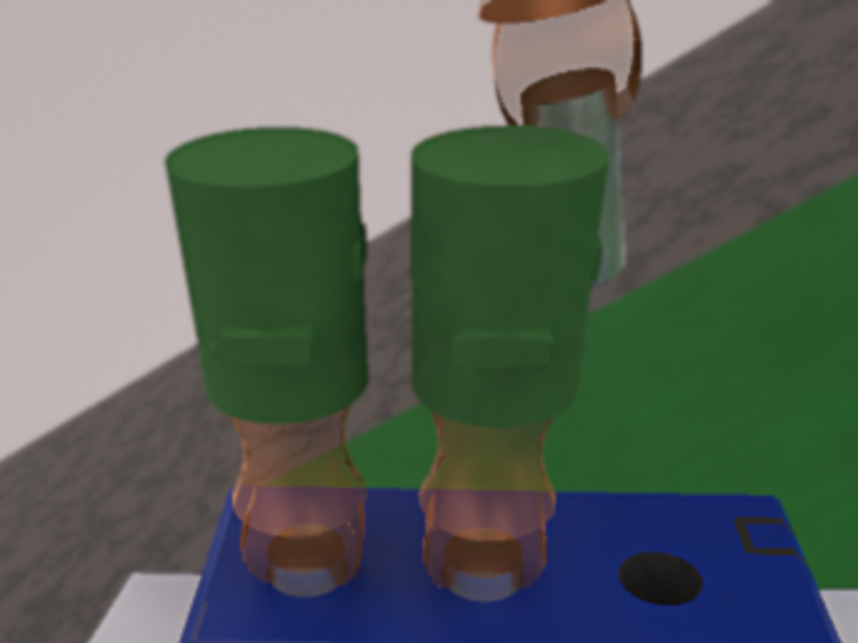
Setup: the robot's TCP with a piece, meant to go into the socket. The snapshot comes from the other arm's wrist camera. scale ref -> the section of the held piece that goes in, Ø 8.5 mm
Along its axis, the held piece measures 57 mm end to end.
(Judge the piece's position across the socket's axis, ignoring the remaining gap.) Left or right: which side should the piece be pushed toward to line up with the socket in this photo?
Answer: right

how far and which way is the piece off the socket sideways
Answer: 13.3 mm left

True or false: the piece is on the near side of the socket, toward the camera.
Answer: False

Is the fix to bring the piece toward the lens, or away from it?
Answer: Toward the lens, 15.0 mm.

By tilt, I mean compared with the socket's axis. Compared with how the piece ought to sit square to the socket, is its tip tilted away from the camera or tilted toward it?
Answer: Away from the camera

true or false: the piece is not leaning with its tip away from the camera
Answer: false

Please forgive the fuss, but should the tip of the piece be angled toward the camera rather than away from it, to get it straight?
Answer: Yes

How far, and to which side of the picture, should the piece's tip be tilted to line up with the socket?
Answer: 11° to the left
